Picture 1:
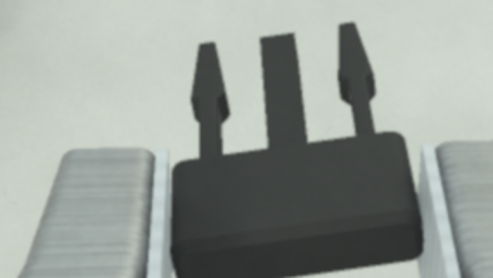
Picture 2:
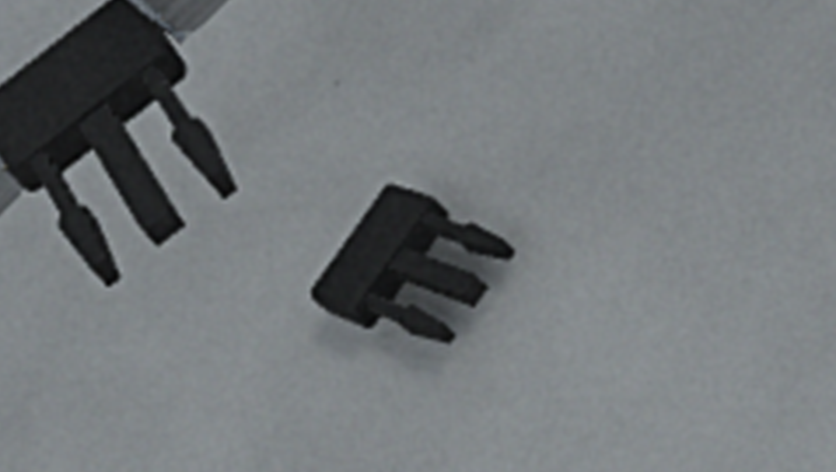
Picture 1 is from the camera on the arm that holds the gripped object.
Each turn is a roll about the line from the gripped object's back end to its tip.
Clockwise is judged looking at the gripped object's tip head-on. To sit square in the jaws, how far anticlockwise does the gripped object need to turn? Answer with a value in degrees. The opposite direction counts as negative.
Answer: 8

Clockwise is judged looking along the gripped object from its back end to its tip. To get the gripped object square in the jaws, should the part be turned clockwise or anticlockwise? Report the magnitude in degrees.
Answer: 8° clockwise
